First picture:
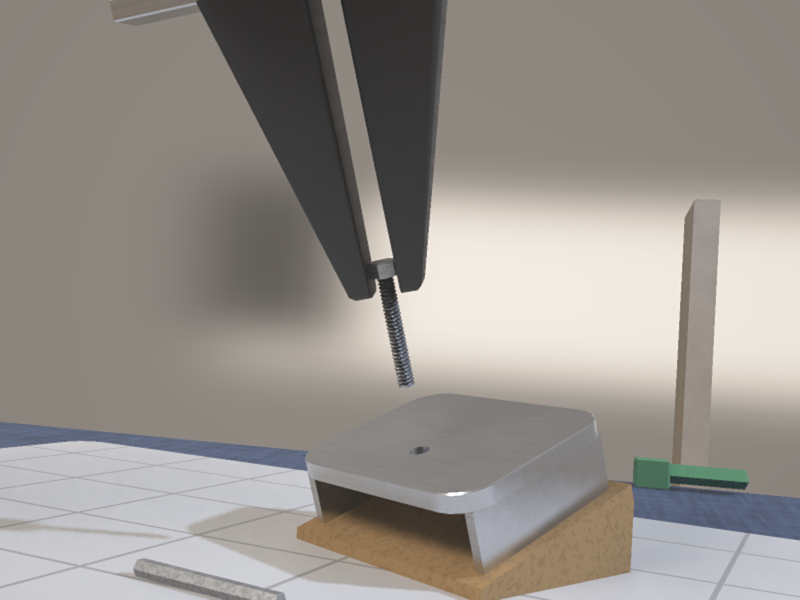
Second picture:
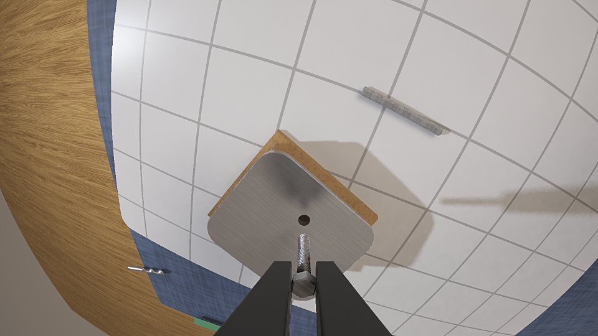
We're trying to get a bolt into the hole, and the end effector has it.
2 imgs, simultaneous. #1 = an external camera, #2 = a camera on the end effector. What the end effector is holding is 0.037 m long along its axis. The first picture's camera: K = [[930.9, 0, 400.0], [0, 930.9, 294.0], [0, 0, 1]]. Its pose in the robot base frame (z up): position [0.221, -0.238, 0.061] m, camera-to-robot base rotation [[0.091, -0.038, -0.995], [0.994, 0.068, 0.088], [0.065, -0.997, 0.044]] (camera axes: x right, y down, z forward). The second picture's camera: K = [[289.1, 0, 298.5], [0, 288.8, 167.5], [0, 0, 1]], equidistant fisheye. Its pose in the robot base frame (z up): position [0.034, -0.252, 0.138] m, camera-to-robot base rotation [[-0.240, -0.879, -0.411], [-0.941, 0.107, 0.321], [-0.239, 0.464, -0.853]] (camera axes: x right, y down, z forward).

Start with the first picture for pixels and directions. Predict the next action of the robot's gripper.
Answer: It's lined up and straight, so slide it straight in.
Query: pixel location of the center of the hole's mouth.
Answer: (419,450)
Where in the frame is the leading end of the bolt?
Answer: (406,385)
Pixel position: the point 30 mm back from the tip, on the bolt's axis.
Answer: (386,283)
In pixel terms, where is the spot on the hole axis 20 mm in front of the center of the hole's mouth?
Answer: (406,384)
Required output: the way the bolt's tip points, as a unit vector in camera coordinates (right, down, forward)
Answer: [0.19, 0.96, 0.18]
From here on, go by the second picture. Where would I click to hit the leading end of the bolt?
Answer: (304,238)
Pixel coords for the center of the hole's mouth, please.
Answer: (304,220)
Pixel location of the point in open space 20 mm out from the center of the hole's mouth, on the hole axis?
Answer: (304,238)
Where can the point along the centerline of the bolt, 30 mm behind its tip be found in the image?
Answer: (303,277)
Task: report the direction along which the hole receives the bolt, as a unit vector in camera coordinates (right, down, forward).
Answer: [0.02, -0.23, 0.97]
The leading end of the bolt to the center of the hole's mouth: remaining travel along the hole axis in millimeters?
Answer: 19.7 mm
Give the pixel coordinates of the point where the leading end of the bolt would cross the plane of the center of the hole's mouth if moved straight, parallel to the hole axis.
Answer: (304,220)
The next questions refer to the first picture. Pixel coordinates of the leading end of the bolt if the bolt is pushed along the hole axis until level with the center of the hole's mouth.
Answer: (419,450)
